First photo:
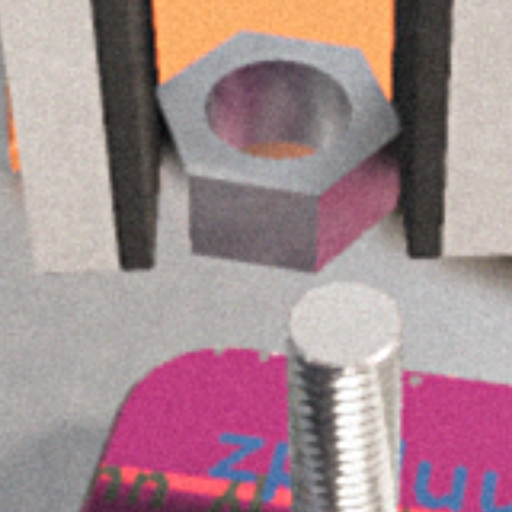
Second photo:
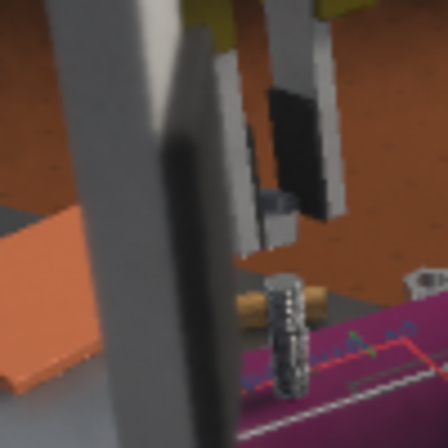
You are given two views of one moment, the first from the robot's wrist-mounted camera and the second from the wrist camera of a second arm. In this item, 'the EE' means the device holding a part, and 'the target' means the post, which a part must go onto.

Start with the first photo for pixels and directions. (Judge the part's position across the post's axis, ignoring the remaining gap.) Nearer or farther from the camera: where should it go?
farther

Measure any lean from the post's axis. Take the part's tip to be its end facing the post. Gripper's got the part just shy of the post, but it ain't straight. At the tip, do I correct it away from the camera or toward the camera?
Toward

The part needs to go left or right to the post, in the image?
Right

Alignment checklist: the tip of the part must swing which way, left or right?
right

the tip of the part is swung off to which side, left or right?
left
